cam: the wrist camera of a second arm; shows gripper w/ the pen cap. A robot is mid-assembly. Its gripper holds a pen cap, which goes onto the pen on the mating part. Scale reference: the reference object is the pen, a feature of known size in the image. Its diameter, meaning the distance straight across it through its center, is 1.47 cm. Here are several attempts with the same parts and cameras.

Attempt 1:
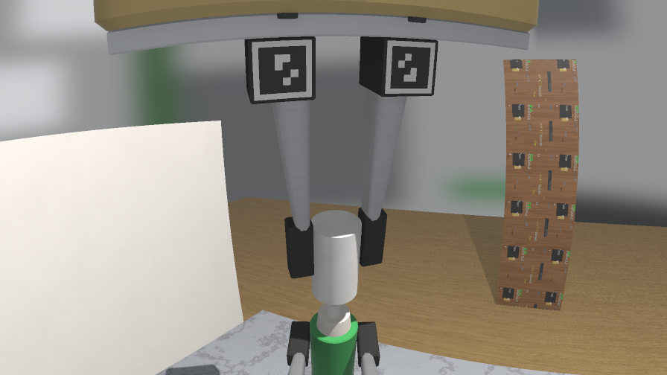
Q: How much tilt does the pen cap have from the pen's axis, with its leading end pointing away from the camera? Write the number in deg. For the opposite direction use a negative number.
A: 0.0
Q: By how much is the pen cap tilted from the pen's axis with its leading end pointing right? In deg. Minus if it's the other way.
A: 0.0
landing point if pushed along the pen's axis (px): (334, 303)
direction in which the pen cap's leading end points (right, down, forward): [-0.02, 0.89, 0.46]

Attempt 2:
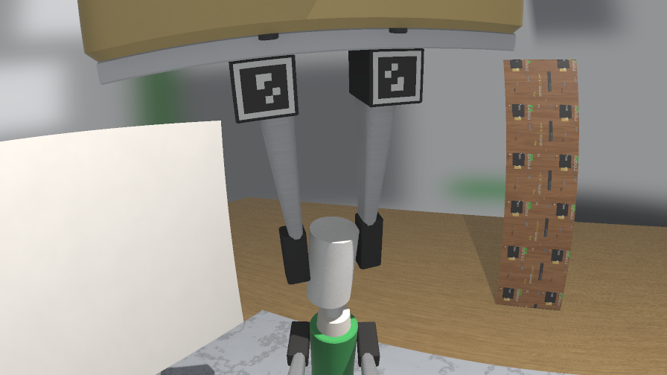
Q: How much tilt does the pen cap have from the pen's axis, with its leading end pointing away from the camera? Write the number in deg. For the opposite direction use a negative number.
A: -1.3
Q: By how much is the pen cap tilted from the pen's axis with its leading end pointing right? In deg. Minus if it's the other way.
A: -3.5
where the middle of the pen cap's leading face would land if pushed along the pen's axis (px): (328, 300)
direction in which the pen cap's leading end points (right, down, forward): [-0.08, 0.90, 0.44]

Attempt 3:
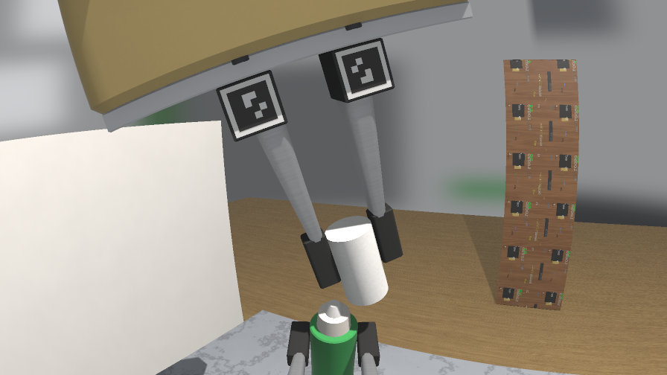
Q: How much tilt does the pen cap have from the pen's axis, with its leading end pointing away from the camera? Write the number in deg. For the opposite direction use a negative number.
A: -3.1
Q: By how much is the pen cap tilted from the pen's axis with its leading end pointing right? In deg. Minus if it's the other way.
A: +17.1
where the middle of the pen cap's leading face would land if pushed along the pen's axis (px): (366, 296)
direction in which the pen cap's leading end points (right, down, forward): [0.27, 0.89, 0.37]

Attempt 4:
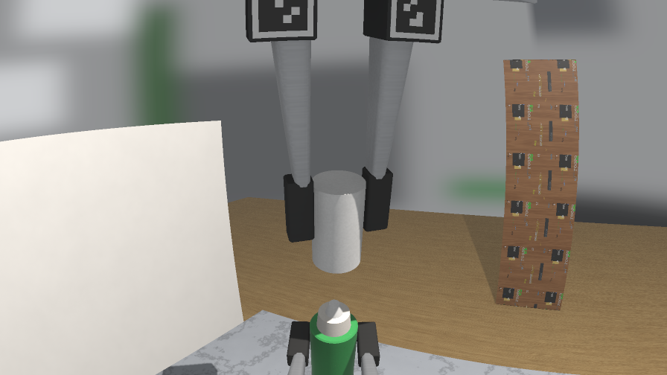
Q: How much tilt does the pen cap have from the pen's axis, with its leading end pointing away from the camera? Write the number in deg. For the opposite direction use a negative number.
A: +0.5
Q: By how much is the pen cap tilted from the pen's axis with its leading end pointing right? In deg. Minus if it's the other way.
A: -0.1
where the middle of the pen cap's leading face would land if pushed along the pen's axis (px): (335, 303)
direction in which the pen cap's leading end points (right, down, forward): [-0.02, 0.88, 0.47]

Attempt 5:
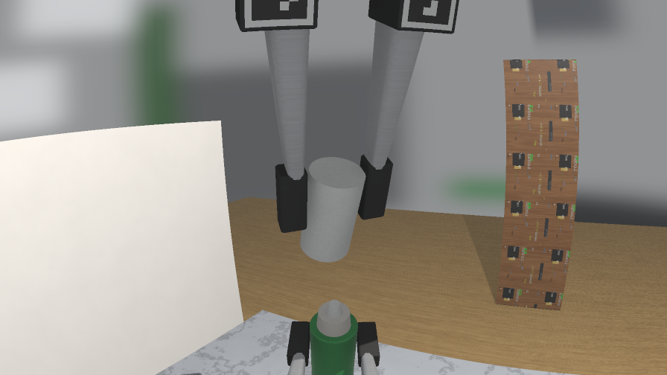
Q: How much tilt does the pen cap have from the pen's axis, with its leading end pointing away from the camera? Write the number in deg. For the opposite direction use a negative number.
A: +7.8
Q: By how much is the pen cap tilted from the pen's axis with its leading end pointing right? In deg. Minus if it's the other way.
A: -7.3
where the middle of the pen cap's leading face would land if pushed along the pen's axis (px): (324, 301)
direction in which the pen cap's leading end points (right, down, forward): [-0.14, 0.81, 0.57]

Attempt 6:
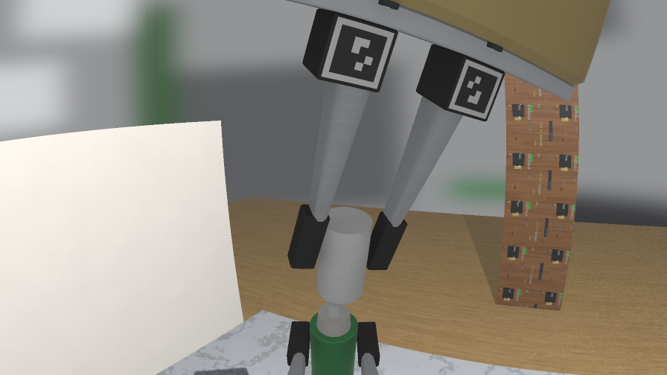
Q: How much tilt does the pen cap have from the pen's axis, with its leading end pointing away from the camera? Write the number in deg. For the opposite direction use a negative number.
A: -0.9
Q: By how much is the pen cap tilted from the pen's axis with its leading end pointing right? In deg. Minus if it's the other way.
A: -2.8
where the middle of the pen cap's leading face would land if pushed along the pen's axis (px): (339, 306)
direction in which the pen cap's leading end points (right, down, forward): [-0.06, 0.89, 0.44]

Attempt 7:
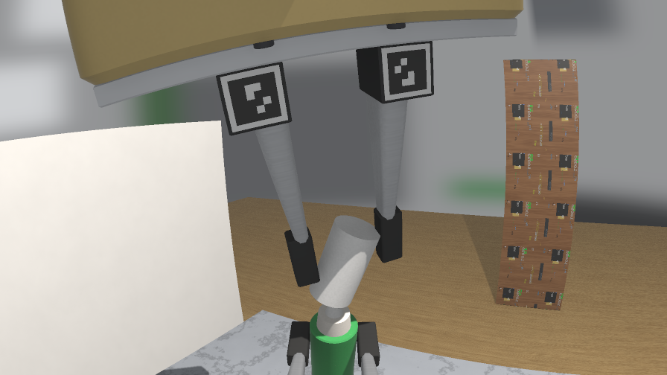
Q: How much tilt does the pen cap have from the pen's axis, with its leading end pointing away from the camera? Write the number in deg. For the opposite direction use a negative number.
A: -8.1
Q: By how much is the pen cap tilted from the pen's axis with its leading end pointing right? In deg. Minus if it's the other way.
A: -17.7
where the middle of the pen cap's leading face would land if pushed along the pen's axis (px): (330, 302)
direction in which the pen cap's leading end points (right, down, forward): [-0.32, 0.89, 0.31]

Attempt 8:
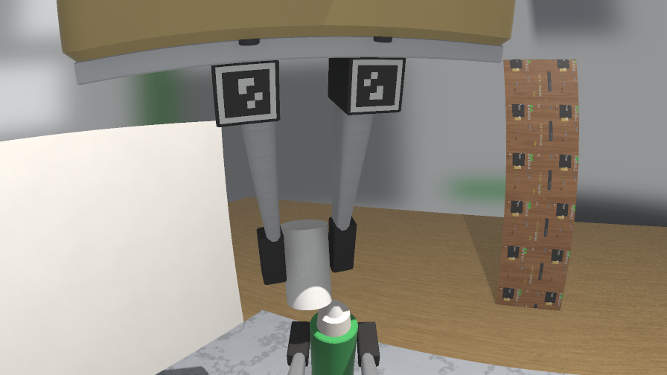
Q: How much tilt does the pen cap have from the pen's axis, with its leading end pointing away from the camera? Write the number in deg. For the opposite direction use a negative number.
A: -20.4
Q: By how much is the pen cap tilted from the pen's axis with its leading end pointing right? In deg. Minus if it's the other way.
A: +3.0
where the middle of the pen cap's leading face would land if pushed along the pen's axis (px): (309, 307)
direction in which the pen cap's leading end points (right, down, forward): [0.05, 0.99, 0.12]
